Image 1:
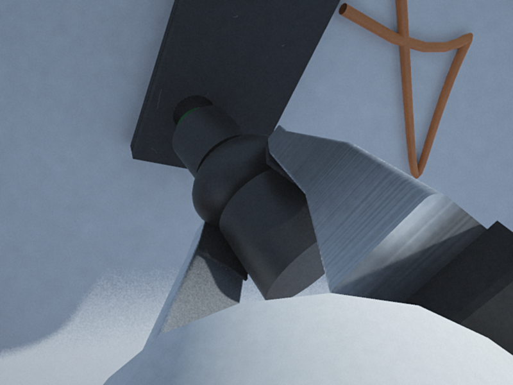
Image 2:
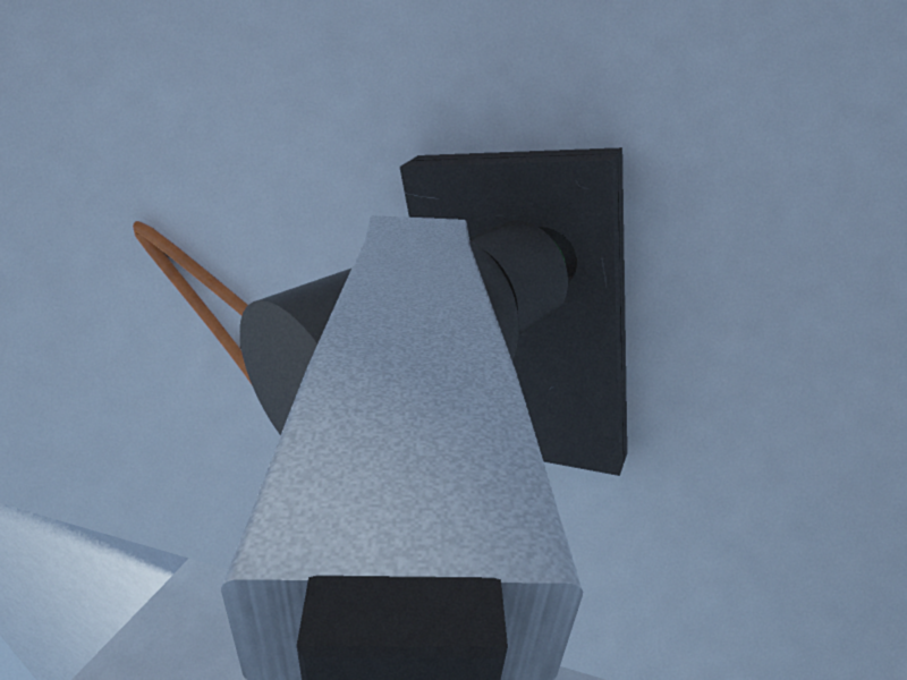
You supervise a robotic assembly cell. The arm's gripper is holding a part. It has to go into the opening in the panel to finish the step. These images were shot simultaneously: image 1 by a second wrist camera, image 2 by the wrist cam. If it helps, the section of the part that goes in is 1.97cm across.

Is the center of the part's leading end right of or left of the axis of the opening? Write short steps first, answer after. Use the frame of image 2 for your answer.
Tip at [538, 263], opening at [543, 259]
Gap along the axis ≈ 6.4 mm
Pushed straight in, it lands at [545, 254]
Its miss has a component of 2.2 px right
Scale that way ≈ 3.3 px/mm
Offset = 2.2 / 3.3 = 0.7 mm
So: right
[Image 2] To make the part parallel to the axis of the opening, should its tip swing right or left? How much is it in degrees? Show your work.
Tip at [538, 263]
50 mm back along its center line: [412, 329]
If it were straight, that would be at [469, 353]
The difference has a component of 63.3 px left
At about 3.99 px/mm, that's 63.3 / 3.99 = 15.9 mm
Its tail end leans asin(15.9 / 50) = 19° that way, so its tip points right
So: 19° left
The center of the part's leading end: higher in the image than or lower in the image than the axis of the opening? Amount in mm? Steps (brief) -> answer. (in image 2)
Tip at [538, 263], opening at [543, 259]
Gap along the axis ≈ 6.4 mm
Pushed straight in, it lands at [545, 254]
Its miss has a component of 5.3 px up in the image
Scale that way ≈ 3.08 px/mm
Offset = 5.3 / 3.08 = 1.7 mm
So: 1.7 mm higher
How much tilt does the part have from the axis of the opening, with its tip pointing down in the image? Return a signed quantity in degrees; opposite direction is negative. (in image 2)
1
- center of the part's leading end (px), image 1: [195, 125]
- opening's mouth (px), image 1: [194, 116]
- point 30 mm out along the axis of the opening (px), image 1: [211, 149]
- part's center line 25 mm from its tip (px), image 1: [223, 159]
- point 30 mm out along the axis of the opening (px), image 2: [507, 305]
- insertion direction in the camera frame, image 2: [0.42, -0.50, 0.76]
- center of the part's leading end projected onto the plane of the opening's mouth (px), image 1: [191, 118]
